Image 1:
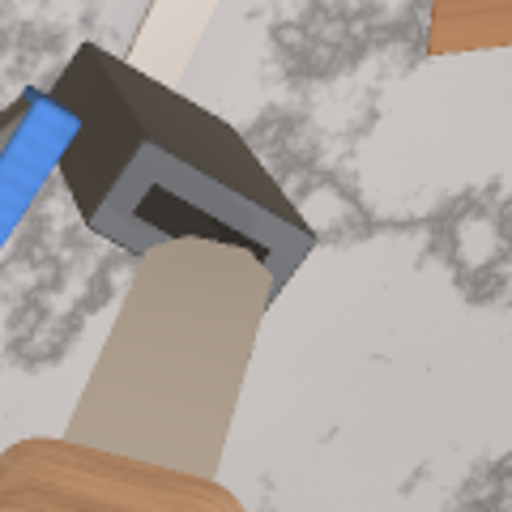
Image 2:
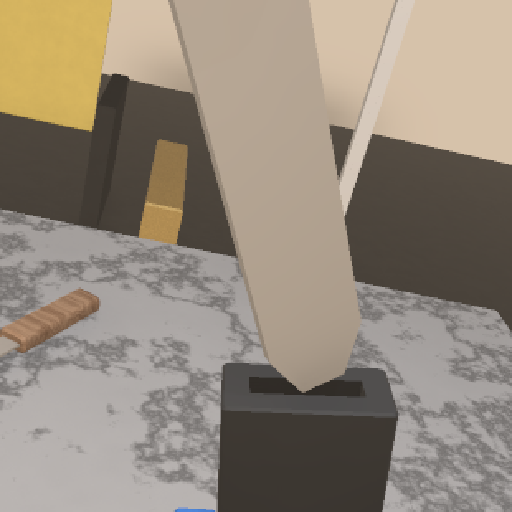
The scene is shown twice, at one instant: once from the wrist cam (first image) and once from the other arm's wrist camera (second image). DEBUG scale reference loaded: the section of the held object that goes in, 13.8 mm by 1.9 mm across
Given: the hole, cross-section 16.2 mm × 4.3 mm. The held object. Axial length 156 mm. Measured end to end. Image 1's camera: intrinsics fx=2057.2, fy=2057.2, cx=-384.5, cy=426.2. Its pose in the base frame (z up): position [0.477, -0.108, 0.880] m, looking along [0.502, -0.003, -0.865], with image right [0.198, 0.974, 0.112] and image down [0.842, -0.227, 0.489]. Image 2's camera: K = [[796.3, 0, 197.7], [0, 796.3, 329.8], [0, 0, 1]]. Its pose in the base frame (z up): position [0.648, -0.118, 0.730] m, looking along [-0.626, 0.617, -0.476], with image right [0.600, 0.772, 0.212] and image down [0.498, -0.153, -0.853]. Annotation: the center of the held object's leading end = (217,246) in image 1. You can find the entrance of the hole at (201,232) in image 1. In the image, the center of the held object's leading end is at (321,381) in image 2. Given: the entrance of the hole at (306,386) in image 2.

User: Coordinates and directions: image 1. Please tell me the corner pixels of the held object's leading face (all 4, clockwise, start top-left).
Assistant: (188,235), (247,249), (245,256), (186,243)

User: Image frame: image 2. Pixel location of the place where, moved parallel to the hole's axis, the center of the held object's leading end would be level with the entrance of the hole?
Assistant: (321,388)

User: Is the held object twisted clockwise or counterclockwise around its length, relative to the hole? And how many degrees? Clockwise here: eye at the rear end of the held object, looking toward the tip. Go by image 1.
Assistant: 22 deg counterclockwise

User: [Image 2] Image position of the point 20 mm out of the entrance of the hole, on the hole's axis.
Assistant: (319,257)

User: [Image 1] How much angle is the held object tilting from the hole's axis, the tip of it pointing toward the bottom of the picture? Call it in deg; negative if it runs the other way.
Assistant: -2

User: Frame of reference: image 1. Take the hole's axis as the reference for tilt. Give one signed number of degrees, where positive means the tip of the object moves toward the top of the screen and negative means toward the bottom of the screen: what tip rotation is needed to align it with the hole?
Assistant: -2

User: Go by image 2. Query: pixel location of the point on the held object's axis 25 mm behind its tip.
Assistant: (290,234)

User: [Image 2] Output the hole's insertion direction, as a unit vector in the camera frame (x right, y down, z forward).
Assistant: [-0.02, 0.88, 0.48]

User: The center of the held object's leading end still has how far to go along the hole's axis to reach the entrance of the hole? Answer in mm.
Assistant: 1.2 mm

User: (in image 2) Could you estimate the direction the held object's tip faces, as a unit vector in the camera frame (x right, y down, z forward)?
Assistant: [0.25, 0.76, 0.61]

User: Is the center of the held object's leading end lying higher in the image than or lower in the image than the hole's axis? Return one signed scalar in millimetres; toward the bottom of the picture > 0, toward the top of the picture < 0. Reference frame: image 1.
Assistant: +1.2

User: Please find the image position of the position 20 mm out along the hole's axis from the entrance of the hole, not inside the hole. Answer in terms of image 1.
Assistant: (239,293)

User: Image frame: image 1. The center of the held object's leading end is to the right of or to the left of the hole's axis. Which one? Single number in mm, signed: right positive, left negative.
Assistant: +1.6

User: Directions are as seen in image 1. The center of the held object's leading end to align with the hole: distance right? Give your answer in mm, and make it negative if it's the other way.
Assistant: -1.6

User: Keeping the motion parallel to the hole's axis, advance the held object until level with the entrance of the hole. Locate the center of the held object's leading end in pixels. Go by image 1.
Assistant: (214,242)

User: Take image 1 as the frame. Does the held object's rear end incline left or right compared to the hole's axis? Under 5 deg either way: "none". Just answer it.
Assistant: Left

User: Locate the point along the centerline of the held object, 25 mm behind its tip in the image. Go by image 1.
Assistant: (187,326)
